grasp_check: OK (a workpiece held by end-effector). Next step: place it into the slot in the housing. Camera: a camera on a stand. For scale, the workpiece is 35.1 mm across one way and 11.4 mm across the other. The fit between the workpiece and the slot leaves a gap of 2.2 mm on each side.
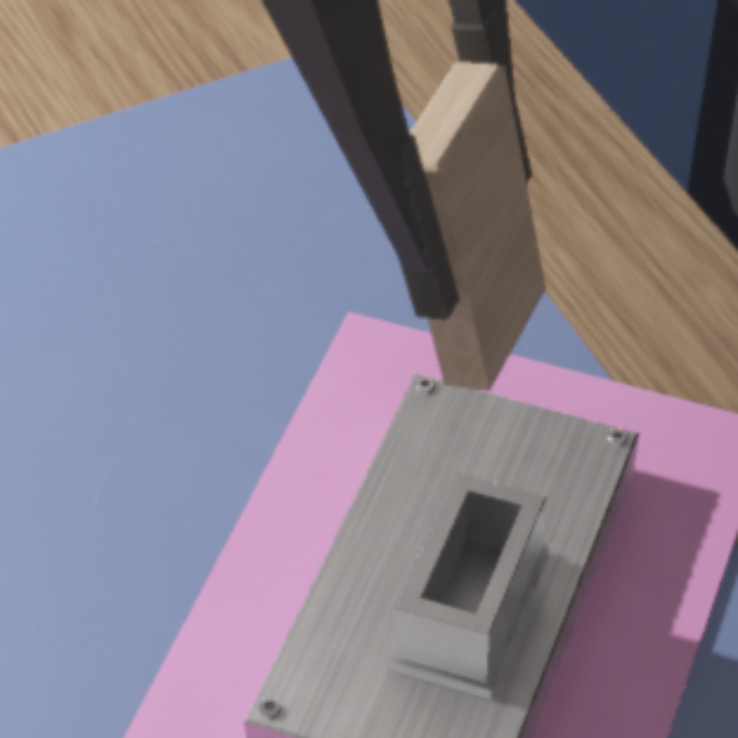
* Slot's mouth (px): (472, 550)
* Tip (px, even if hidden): (496, 339)
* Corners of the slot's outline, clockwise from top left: (467, 490), (522, 505), (476, 614), (419, 597)
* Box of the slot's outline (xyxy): [419, 490, 522, 614]
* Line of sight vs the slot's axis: 38.9°
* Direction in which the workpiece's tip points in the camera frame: [0.20, 0.58, 0.79]
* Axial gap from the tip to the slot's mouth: 81 mm
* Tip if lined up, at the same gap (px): (481, 329)
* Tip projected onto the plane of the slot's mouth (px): (485, 560)
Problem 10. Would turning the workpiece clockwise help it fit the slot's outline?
No.
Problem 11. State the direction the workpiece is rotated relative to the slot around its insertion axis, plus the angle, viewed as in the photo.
clockwise, 3.5°
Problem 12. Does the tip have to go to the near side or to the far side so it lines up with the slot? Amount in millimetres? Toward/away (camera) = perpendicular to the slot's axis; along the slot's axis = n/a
Far side, 3 mm
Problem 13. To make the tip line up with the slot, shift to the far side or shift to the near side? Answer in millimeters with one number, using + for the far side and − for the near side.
3
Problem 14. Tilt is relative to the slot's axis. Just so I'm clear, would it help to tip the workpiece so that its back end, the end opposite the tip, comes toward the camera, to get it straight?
Yes
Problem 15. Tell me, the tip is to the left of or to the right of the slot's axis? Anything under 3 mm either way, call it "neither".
Right
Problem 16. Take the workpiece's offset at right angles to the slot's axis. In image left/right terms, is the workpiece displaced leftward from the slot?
No
